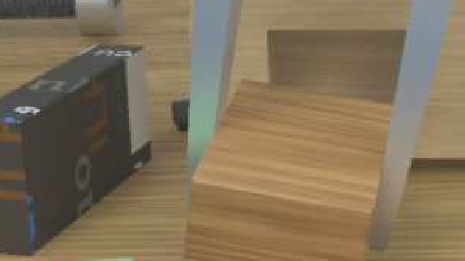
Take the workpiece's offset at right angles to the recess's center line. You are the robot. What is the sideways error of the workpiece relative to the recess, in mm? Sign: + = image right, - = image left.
-2.8 mm
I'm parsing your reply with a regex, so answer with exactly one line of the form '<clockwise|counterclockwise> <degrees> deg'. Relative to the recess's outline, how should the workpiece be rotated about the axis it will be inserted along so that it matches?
counterclockwise 10 deg
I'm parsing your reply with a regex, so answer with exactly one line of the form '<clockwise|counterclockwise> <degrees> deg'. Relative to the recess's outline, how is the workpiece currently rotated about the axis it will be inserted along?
clockwise 10 deg
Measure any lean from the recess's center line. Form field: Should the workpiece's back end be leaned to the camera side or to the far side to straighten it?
The back end should be leaned 5° to the camera side.
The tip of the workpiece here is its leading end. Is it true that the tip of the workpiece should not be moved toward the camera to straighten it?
Yes
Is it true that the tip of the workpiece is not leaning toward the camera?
No
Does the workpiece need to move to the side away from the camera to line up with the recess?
No
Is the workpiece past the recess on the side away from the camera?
Yes
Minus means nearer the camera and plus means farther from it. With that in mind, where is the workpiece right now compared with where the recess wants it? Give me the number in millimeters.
+5.9 mm
